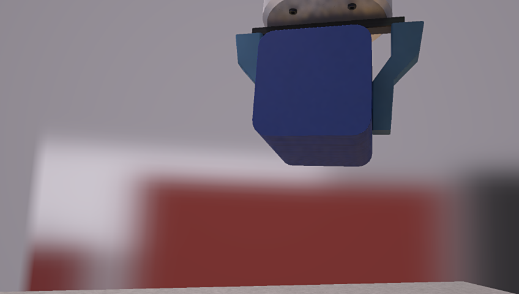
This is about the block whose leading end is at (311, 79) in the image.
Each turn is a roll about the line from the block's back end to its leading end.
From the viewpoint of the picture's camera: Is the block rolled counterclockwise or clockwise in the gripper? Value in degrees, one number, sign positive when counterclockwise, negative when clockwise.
0
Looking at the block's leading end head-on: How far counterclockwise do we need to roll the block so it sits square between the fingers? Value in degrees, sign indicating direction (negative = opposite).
0
